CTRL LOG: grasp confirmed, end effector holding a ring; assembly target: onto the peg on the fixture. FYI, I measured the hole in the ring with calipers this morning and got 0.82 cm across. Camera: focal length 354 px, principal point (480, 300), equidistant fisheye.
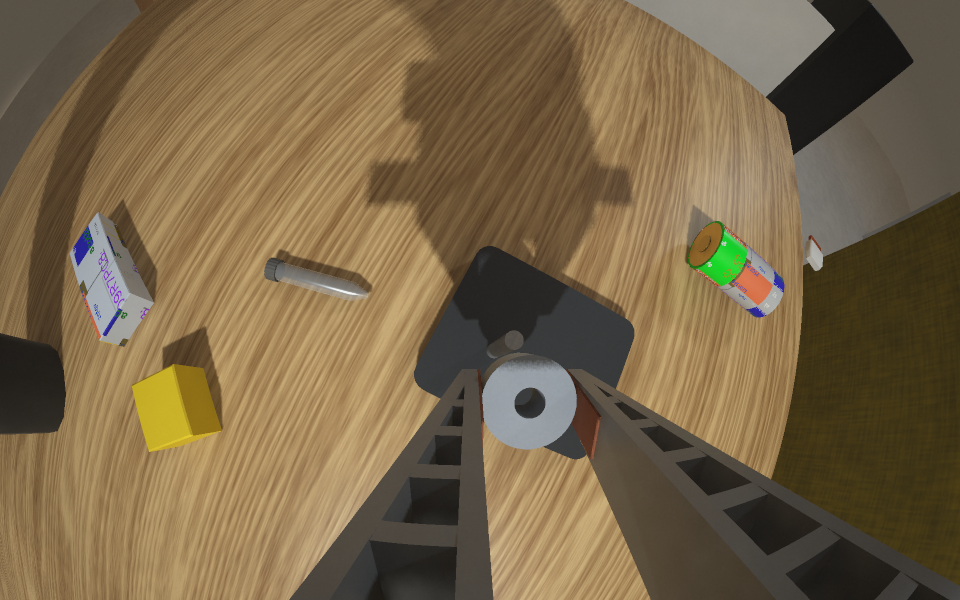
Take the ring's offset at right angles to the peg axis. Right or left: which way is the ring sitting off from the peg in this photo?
right

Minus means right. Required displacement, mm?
0.9 mm

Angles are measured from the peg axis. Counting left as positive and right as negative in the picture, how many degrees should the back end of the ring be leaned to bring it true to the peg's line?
-7°

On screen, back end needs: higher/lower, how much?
Higher, 7°

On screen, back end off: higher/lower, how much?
Lower, 7°

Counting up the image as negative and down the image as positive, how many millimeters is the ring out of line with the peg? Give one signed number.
+16.8 mm

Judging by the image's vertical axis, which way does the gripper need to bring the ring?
Up

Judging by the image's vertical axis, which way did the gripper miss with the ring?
Down
